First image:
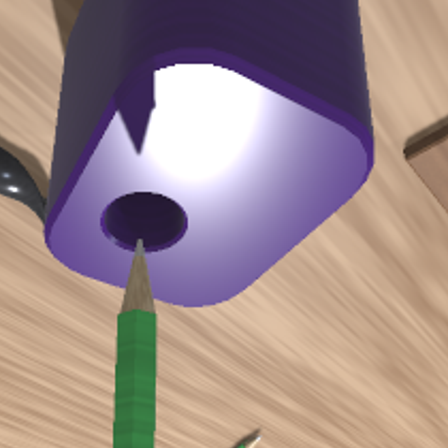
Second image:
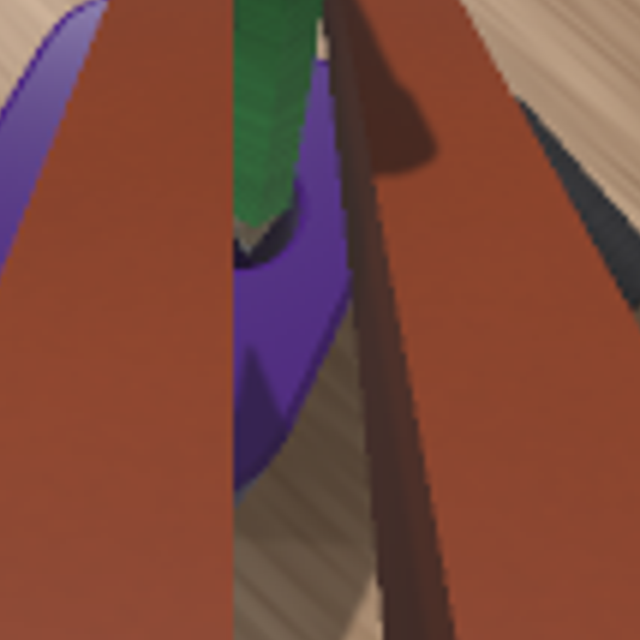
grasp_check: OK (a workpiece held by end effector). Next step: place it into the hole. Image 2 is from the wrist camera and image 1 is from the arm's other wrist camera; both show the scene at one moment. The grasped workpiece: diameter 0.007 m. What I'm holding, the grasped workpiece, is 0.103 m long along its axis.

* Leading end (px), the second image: (247, 249)
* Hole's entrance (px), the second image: (235, 205)
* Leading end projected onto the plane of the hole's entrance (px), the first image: (142, 191)
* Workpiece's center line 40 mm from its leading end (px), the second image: (270, 51)
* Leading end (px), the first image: (139, 240)
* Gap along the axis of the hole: 10.1 mm

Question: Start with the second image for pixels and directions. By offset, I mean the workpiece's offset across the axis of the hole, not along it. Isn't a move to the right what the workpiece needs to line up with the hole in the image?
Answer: No

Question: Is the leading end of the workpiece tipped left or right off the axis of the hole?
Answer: Right

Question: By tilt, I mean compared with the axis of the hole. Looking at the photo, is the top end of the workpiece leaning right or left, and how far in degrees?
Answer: Left, 3°
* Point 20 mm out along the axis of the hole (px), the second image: (247, 142)
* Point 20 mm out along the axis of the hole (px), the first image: (139, 319)
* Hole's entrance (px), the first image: (143, 224)
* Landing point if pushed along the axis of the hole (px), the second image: (240, 274)

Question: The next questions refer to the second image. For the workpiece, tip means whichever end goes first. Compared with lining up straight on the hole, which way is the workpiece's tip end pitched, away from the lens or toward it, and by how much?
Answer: Toward the lens, 6°

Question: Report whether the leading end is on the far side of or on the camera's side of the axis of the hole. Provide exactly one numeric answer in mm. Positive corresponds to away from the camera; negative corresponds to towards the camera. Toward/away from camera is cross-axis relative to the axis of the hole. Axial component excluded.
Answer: -7.7

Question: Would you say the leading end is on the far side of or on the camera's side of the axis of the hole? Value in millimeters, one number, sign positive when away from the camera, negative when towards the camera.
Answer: -7.7
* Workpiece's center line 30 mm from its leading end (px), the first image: (135, 414)

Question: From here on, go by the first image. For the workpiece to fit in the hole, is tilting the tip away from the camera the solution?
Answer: Yes

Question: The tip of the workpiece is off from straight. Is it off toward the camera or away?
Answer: toward
